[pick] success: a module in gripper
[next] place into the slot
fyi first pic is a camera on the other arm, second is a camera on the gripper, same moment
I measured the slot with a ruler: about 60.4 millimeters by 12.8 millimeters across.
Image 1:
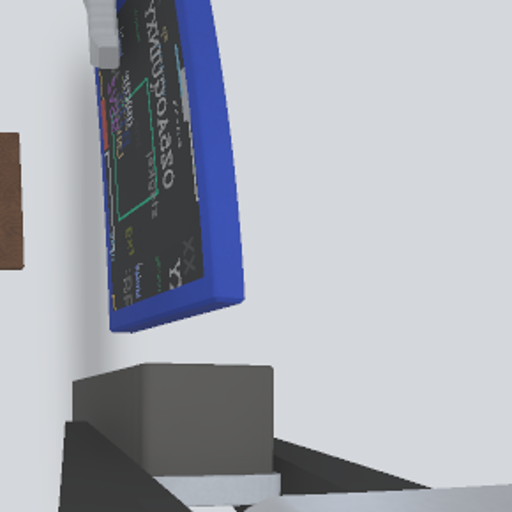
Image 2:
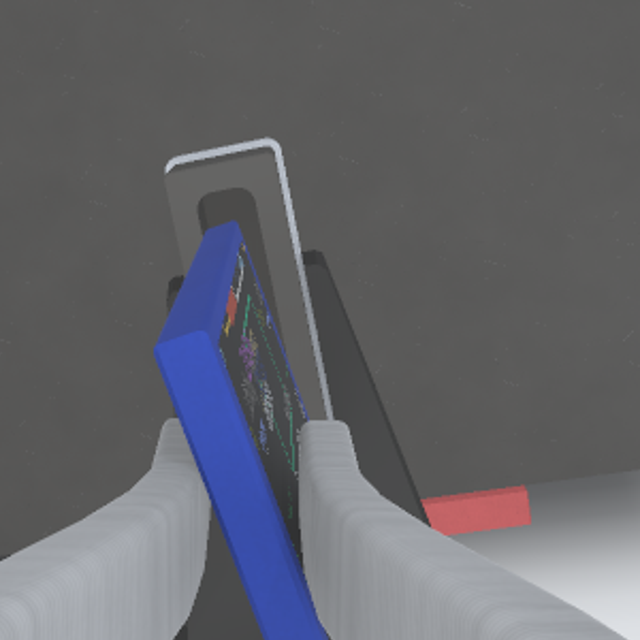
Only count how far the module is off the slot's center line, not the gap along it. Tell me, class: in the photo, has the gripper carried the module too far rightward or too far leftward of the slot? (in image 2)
It has carried it too far rightward.
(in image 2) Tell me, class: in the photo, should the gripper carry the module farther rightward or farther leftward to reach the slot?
It should carry it farther leftward.
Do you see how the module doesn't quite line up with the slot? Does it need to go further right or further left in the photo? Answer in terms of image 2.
It needs to go further left.
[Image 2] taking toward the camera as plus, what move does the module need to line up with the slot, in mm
+1.7 mm
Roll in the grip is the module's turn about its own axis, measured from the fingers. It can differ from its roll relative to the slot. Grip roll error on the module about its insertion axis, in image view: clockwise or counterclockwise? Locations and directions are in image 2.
counterclockwise
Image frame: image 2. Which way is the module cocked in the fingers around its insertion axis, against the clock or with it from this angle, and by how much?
Against the clock, 20.1°
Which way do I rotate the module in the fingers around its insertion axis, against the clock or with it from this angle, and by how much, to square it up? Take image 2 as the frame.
With the clock, 20.1°
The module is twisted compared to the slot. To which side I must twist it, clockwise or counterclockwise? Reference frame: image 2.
Clockwise
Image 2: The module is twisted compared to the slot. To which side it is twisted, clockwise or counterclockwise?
Counterclockwise
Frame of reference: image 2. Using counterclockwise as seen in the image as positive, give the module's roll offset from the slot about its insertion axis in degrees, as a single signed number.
8.2
